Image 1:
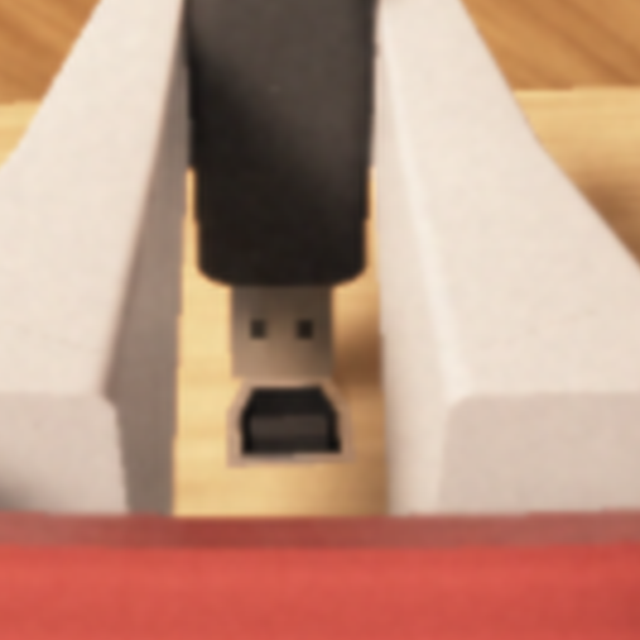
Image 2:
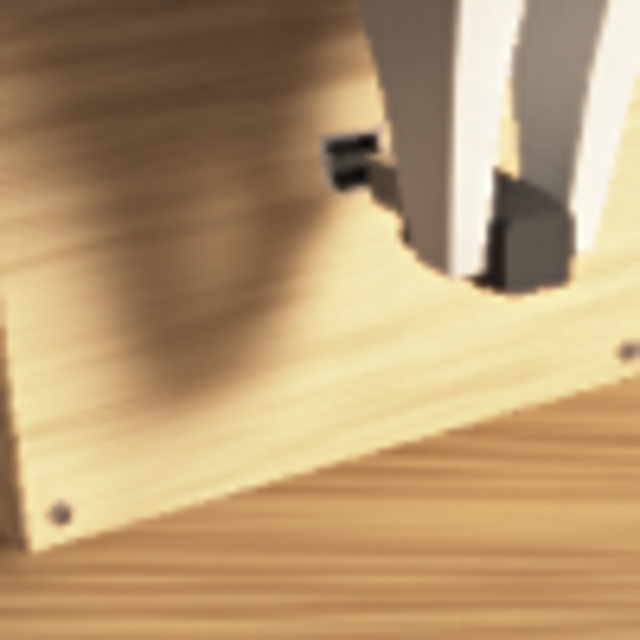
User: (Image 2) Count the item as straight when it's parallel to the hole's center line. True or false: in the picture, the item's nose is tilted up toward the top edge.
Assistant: True
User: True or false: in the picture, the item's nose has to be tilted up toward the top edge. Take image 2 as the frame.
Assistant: False
